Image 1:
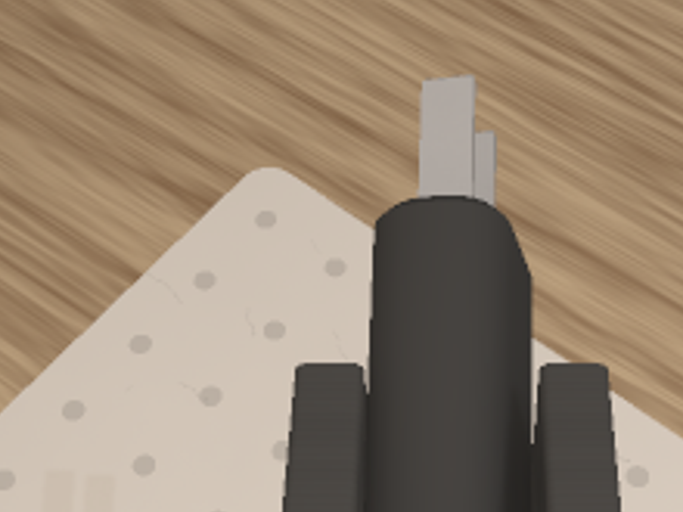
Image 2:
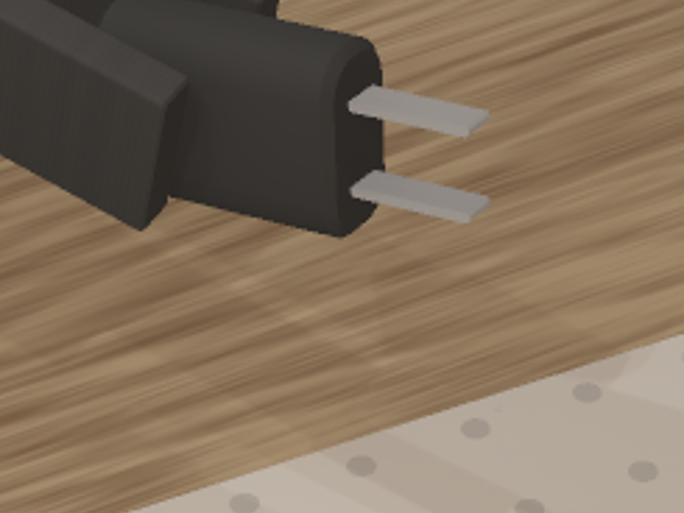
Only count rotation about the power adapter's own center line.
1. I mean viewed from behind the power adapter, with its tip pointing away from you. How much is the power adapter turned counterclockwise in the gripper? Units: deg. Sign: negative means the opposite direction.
13
